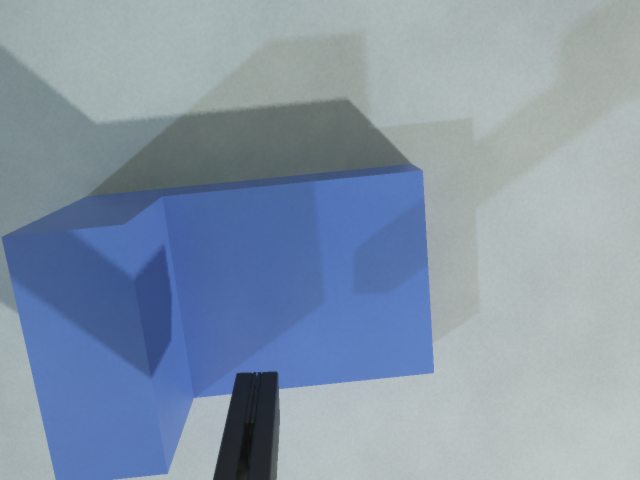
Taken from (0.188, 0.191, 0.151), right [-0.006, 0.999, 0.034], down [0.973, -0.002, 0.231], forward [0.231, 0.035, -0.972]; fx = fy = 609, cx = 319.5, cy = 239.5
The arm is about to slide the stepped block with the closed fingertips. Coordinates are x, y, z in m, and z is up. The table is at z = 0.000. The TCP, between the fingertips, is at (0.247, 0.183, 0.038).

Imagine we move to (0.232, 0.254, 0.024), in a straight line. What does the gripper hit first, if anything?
Nothing

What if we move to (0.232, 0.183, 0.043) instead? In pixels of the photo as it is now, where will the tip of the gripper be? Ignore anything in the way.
(255, 335)
